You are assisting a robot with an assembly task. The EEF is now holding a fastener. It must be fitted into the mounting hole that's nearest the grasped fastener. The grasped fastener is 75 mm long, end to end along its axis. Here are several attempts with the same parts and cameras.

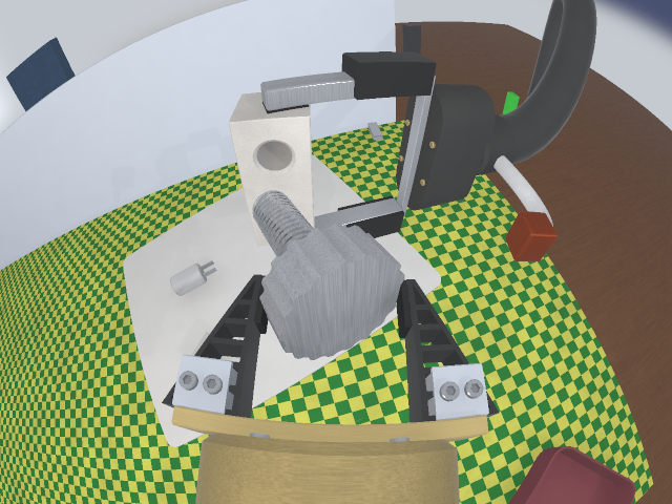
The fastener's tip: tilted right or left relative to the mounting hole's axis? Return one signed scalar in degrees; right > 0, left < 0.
-22
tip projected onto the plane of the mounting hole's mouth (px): (275, 167)

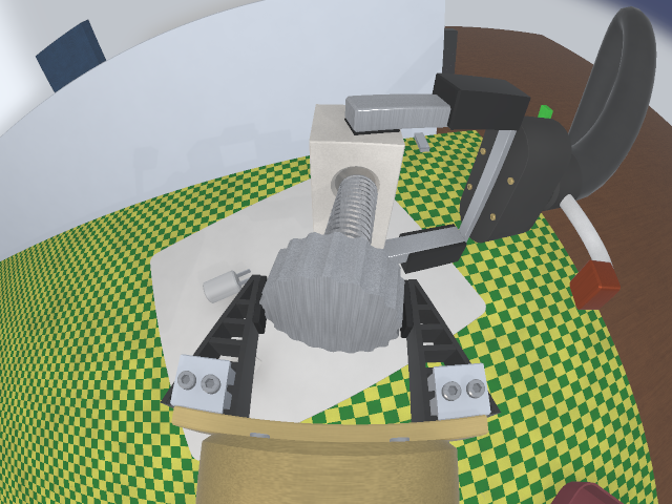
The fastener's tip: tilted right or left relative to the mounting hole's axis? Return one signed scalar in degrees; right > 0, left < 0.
+9
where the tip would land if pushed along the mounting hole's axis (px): (358, 188)

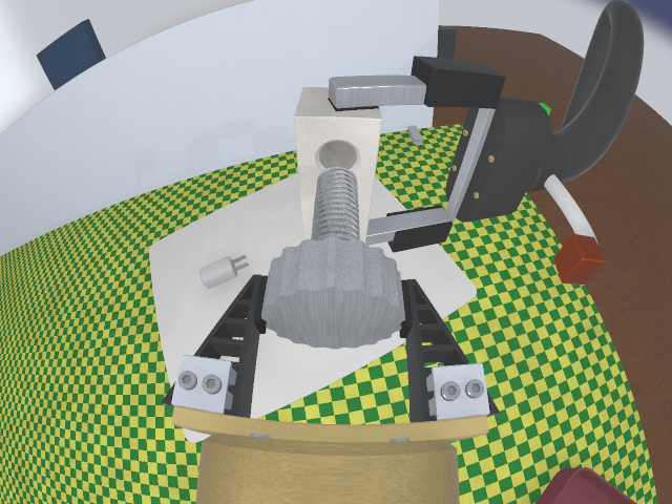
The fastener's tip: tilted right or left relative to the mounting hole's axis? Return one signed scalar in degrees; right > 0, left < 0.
0
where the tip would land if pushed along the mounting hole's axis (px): (337, 159)

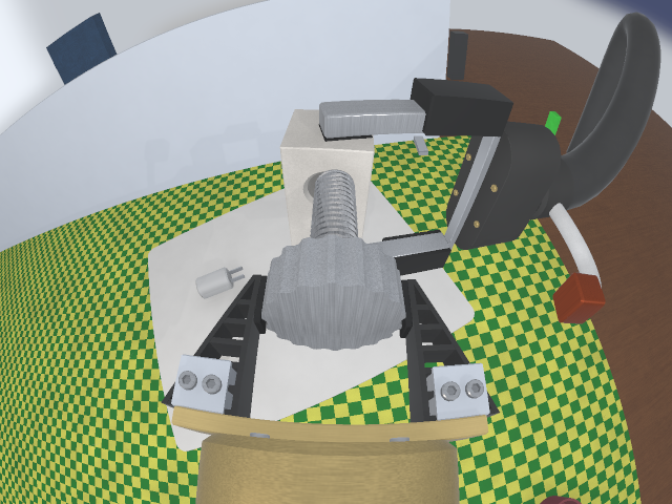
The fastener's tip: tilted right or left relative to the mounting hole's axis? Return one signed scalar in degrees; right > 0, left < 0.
-3
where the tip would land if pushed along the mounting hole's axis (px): (334, 183)

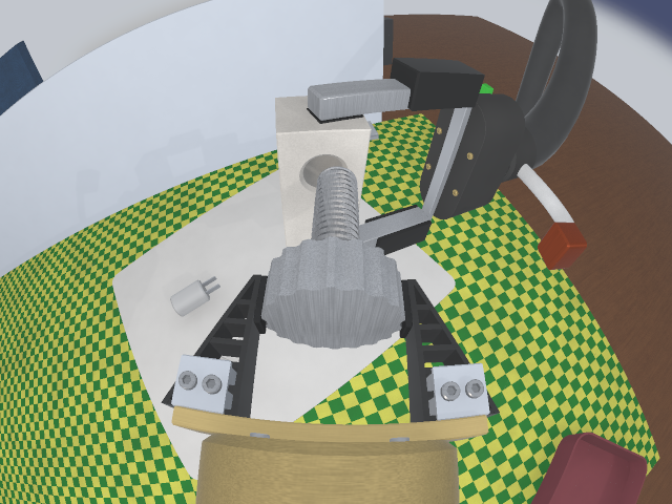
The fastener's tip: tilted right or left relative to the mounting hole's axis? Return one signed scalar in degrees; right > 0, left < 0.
+11
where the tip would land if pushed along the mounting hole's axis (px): (335, 174)

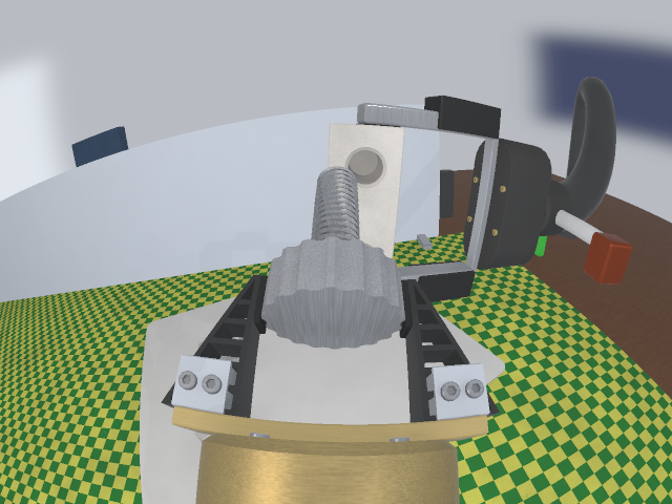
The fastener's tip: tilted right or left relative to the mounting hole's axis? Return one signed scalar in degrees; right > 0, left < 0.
-1
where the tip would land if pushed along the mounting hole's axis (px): (339, 172)

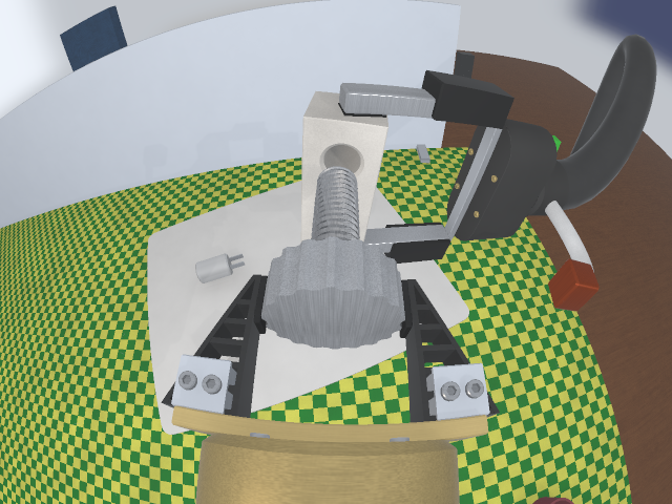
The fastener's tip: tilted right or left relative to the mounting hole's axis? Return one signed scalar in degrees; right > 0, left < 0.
-5
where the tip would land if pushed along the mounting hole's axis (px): (340, 159)

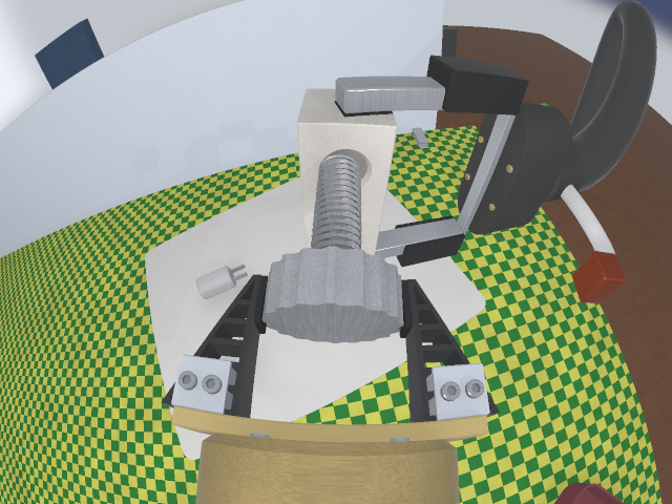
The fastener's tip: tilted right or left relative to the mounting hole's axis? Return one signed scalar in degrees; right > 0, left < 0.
+1
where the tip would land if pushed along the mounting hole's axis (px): (339, 166)
